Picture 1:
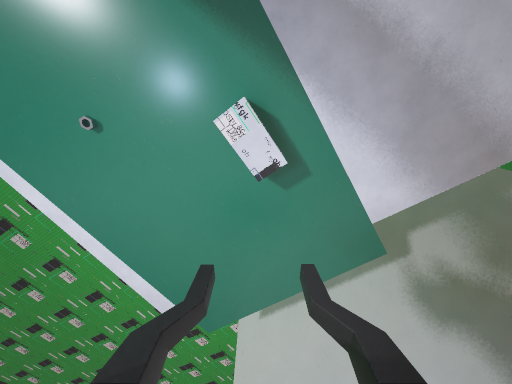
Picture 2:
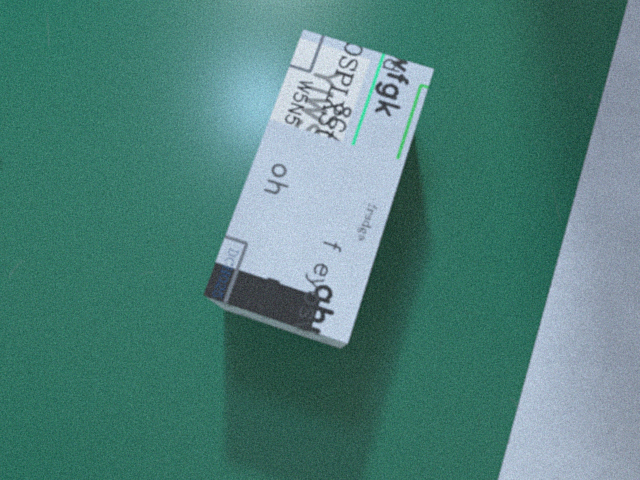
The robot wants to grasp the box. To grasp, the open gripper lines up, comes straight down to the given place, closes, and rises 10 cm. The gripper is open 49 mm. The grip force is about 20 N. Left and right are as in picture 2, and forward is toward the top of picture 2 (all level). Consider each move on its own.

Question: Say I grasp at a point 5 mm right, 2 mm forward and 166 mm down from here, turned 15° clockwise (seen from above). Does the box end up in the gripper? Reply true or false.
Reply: false

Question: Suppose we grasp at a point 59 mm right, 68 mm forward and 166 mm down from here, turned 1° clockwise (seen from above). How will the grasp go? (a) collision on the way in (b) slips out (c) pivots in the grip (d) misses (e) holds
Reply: b

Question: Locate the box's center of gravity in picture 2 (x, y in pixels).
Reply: [322, 196]

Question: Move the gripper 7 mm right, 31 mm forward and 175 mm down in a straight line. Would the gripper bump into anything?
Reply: Yes
